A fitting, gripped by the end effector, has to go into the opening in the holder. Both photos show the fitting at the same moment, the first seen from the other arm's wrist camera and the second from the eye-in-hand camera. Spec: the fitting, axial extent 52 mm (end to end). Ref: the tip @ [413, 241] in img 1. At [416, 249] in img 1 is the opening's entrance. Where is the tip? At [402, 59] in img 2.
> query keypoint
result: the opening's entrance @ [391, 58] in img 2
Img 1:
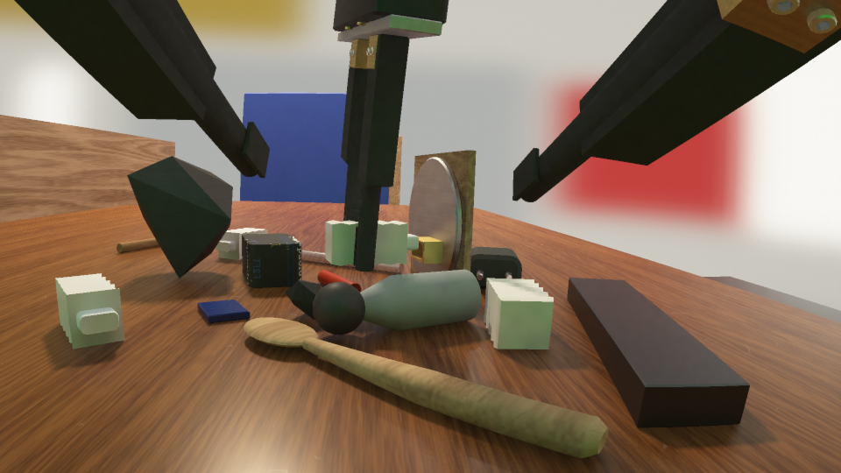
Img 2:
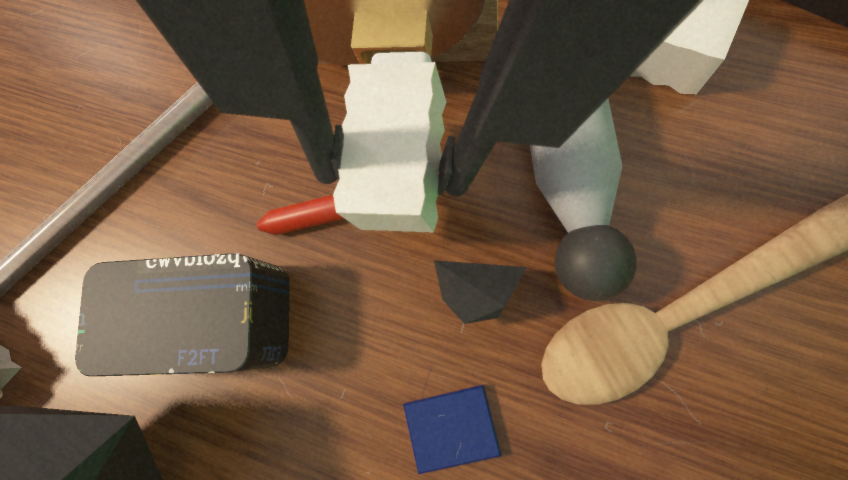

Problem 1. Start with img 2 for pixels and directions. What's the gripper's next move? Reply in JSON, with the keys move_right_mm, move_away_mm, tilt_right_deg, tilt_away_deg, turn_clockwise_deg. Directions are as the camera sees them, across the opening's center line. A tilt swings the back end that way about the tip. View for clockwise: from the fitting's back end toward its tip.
{"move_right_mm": -3.4, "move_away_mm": 7.0, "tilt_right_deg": 0, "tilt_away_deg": 0, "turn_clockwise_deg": 1}
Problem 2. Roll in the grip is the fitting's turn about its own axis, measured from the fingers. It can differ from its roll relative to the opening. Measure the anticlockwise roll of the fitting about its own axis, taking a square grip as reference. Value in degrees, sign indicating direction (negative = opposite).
+15
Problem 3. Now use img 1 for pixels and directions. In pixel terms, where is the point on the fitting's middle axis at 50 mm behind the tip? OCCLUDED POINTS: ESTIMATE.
[331, 242]
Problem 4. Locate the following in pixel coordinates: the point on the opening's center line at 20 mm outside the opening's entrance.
[385, 250]
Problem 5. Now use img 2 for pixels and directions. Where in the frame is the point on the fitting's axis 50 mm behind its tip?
[388, 216]
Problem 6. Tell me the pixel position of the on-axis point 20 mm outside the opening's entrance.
[386, 116]
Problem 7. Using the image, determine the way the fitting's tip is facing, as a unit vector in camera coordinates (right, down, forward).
[0.07, -0.98, 0.18]
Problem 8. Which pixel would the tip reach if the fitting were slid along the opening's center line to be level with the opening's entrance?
[403, 47]
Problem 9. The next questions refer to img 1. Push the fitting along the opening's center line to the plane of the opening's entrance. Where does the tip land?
[420, 241]
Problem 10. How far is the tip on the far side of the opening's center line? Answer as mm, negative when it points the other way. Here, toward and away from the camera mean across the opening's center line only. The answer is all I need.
-6
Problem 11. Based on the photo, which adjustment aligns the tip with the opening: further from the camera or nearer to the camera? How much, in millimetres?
further, 6 mm
